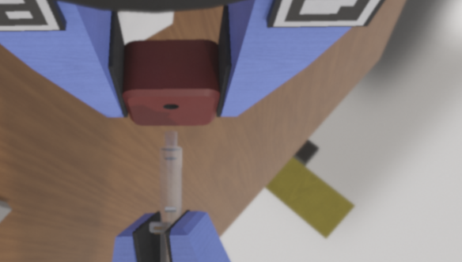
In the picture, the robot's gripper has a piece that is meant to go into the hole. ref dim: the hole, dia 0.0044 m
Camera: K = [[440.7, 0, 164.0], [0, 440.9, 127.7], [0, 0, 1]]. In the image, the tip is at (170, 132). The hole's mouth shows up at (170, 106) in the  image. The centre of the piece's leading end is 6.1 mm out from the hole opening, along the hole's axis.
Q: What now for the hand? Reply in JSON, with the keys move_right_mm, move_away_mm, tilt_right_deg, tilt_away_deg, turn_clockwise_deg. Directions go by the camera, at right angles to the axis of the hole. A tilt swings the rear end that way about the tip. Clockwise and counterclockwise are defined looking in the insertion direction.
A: {"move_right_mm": 0.0, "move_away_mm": -5.1, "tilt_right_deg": 0, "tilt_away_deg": 0, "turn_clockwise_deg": 0}
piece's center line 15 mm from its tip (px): (170, 183)
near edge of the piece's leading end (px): (170, 130)
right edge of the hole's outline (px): (178, 106)
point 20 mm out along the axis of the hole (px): (170, 176)
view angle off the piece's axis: 73.5°
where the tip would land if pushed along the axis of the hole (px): (170, 112)
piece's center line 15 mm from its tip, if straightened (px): (170, 183)
